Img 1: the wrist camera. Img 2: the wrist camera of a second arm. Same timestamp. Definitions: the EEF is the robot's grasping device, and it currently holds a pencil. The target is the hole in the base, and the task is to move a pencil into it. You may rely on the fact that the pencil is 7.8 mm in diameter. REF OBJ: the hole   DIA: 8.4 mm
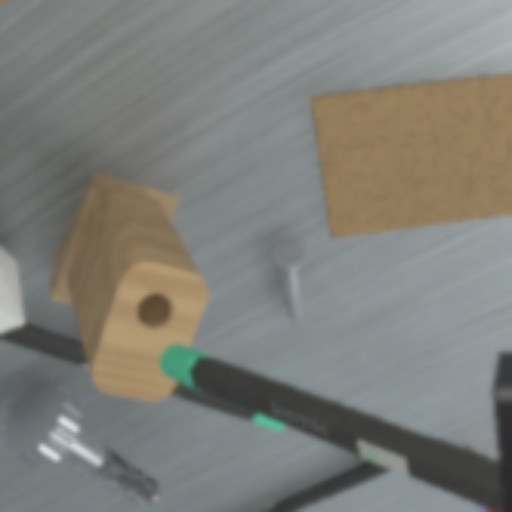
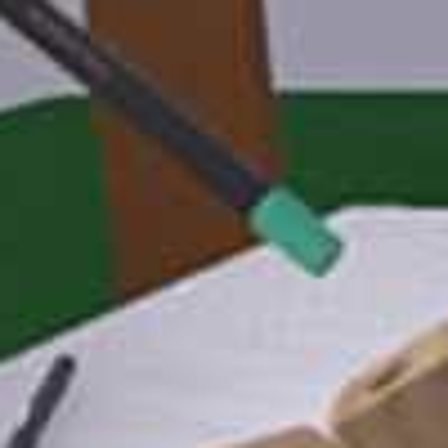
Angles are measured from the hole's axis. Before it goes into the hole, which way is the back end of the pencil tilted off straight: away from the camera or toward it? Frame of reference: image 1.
The back end is tilted 6° toward the camera.
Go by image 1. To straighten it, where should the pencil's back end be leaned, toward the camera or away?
It should be leaned away from the camera.
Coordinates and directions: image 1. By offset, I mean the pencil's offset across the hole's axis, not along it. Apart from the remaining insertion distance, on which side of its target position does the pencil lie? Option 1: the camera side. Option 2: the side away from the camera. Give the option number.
2
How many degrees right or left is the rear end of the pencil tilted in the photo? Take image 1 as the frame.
20° right.
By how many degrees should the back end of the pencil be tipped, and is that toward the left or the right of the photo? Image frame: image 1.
20°, toward the left.
